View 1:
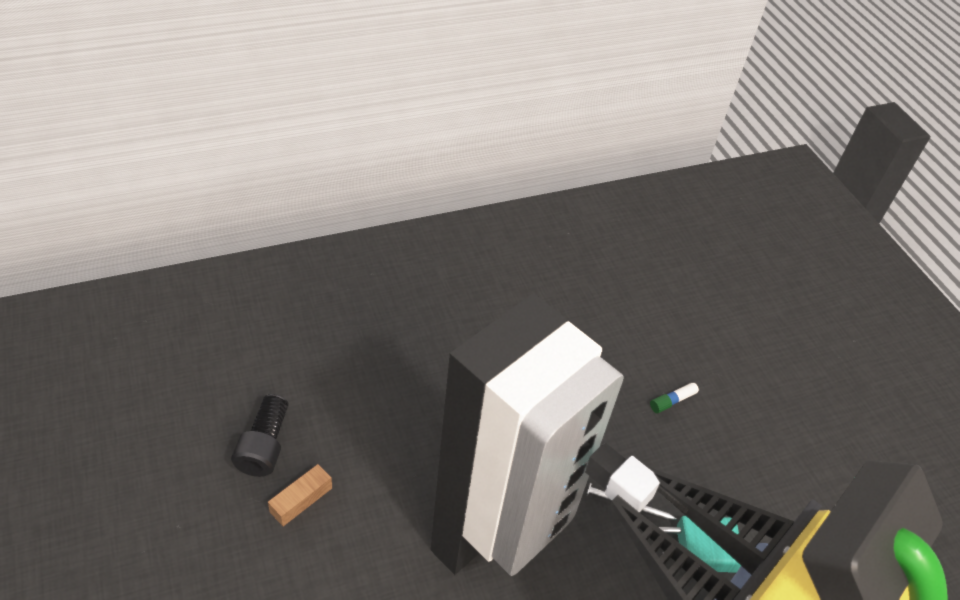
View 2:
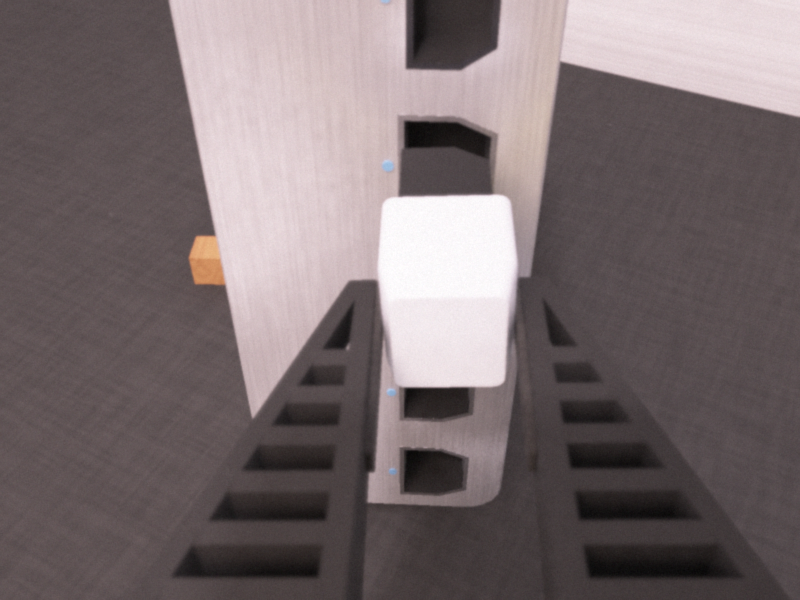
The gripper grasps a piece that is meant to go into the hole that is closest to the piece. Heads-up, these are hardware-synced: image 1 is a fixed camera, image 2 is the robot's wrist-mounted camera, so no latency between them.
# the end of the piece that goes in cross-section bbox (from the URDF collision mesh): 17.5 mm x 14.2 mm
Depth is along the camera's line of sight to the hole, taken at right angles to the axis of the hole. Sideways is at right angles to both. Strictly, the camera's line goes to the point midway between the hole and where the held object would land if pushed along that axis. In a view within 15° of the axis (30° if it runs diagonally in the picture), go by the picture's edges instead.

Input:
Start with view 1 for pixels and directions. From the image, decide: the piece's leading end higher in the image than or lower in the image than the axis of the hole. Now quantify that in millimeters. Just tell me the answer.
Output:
0.0 mm

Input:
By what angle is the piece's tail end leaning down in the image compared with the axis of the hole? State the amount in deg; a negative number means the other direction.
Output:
-1

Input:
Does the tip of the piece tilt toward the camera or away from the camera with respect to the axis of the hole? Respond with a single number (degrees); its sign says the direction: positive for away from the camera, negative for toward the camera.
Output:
-1

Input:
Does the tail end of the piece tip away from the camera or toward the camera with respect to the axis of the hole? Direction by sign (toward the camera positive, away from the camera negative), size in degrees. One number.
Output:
-1

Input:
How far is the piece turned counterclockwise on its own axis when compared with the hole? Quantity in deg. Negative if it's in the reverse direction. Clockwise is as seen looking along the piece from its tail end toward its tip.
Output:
3
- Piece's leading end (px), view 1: (595, 456)
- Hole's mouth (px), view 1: (585, 447)
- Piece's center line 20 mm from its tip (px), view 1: (624, 480)
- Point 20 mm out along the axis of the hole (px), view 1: (613, 472)
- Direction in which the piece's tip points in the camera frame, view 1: [-0.72, -0.56, 0.41]
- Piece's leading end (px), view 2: (446, 190)
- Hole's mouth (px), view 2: (446, 166)
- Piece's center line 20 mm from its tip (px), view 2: (447, 269)
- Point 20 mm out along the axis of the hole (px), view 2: (444, 239)
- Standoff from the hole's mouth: 7.0 mm
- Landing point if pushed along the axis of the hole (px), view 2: (446, 167)
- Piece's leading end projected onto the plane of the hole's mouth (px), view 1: (585, 447)
